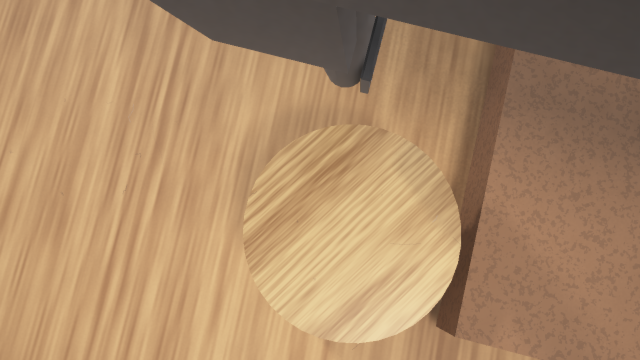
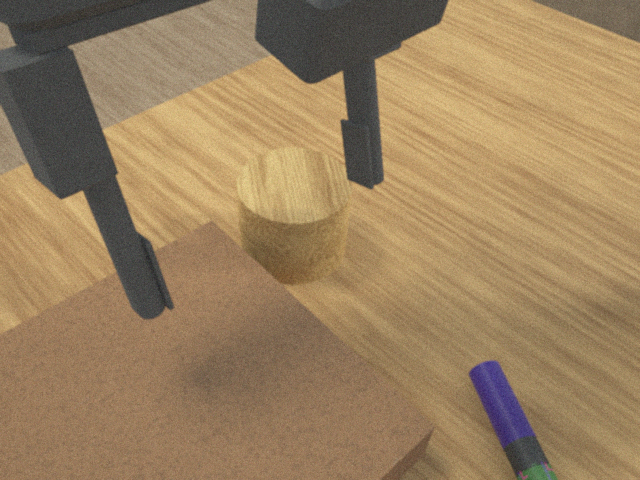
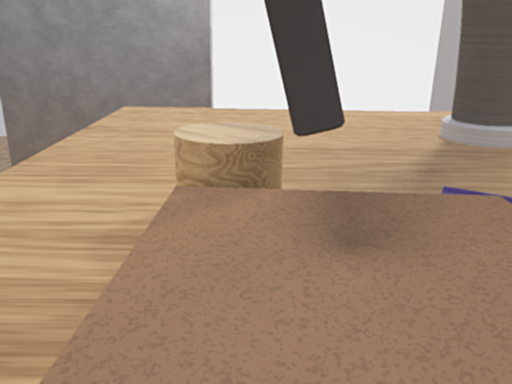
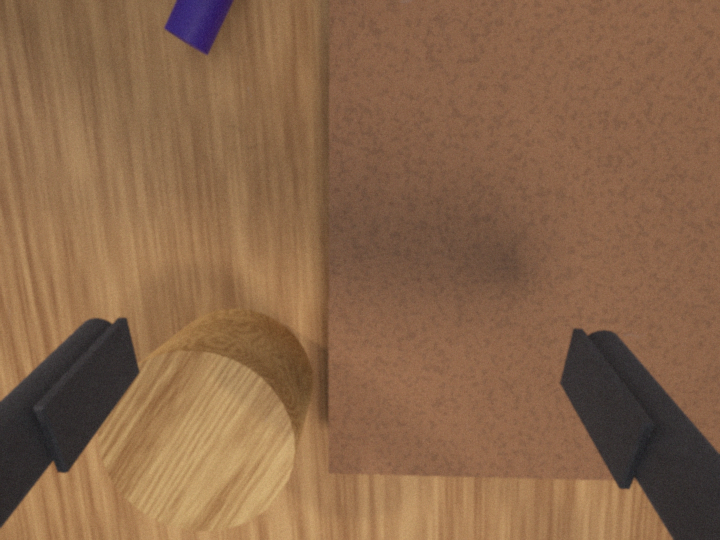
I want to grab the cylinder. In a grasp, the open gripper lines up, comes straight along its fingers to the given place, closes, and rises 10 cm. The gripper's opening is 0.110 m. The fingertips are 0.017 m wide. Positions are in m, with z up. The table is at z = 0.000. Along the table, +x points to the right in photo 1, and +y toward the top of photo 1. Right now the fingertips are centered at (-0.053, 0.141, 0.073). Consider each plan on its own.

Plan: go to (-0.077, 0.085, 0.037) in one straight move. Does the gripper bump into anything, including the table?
Yes

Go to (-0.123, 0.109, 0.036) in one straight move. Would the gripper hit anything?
No.

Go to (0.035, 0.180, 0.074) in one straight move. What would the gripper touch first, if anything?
Nothing
